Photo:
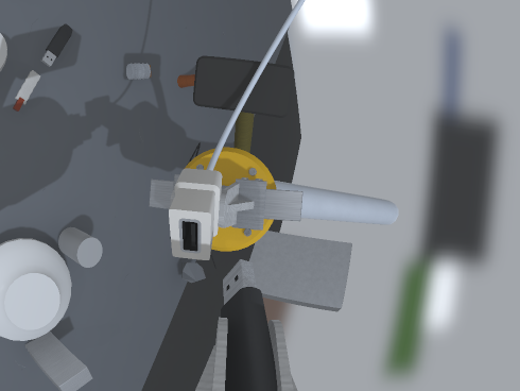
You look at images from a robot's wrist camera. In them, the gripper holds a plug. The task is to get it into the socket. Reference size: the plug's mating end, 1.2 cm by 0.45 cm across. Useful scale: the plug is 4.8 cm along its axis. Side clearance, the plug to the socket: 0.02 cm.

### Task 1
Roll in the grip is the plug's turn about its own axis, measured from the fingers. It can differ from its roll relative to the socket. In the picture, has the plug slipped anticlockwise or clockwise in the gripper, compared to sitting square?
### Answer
clockwise
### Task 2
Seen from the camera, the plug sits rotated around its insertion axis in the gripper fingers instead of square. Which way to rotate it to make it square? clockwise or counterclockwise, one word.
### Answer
counterclockwise
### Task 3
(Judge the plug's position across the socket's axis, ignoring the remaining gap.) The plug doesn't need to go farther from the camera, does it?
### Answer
No, it doesn't.
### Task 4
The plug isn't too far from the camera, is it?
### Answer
Yes, it is.
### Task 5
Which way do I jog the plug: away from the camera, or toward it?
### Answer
toward
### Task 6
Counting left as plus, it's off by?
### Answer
-16.5 mm
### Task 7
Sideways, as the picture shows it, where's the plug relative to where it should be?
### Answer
Too far right
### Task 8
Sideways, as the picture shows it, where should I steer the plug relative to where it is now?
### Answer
Further left
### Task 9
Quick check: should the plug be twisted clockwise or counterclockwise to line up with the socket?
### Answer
counterclockwise
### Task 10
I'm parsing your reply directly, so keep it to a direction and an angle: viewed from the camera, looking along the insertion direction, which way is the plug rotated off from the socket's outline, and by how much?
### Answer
clockwise 25°
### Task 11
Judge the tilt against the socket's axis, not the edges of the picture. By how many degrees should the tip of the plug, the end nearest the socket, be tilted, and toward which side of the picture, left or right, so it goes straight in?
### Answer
6° to the right
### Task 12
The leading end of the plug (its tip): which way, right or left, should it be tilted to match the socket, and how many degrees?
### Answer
Right, 6°
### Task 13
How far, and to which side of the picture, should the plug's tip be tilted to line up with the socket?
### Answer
6° to the right
